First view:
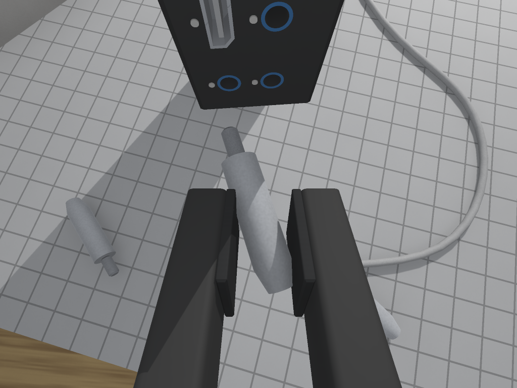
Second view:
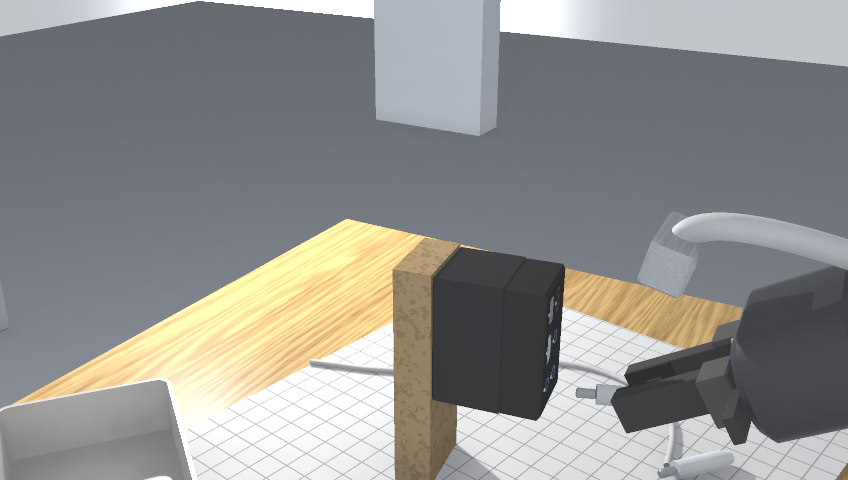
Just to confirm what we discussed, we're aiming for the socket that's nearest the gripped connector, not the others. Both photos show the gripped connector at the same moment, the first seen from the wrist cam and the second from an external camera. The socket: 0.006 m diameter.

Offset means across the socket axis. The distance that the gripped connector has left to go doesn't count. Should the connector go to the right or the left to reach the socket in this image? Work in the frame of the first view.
The right

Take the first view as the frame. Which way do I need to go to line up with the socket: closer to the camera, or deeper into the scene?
Closer to the camera.

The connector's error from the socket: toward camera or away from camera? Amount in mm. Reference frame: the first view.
Away from camera, 0.8 mm.

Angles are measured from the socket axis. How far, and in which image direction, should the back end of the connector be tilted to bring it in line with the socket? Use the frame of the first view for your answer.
13.8° to the left
